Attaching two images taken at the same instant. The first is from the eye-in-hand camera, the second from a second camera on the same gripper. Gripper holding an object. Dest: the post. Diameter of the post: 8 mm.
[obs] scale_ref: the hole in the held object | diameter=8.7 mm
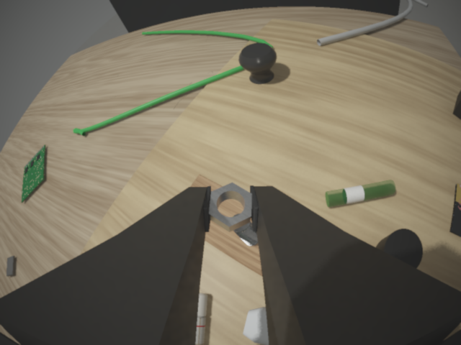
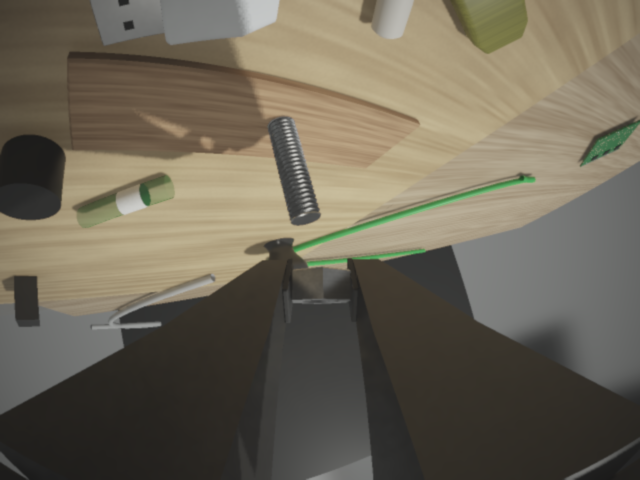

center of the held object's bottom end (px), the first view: [230, 211]
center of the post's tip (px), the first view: [239, 222]
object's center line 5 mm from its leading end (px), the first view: [230, 205]
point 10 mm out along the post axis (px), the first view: [233, 214]
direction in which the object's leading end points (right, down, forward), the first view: [0.02, 0.50, 0.87]
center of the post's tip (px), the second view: [306, 219]
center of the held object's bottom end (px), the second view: [320, 272]
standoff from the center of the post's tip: 13.2 mm
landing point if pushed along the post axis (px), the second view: [306, 220]
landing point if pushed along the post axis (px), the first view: [239, 222]
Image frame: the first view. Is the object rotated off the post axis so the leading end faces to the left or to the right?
left
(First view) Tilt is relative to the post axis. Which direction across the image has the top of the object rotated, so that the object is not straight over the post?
Right
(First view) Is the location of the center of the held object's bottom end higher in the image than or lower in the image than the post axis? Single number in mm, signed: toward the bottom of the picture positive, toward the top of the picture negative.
-0.1
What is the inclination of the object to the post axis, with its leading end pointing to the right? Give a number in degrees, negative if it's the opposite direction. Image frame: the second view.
+13.9
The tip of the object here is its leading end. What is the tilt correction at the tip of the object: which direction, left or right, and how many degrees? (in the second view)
Left, 13.9°
